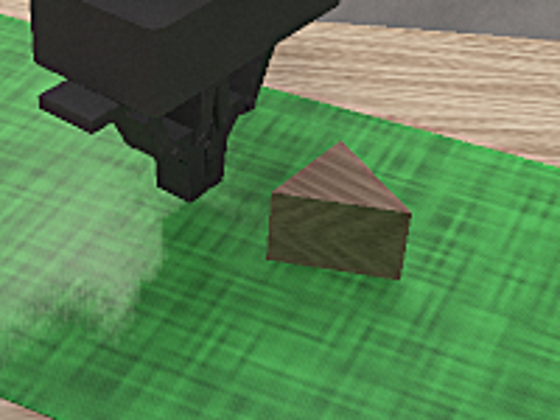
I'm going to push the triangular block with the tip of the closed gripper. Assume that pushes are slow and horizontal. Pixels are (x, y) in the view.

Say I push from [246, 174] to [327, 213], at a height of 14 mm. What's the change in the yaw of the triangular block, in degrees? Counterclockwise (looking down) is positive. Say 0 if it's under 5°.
0
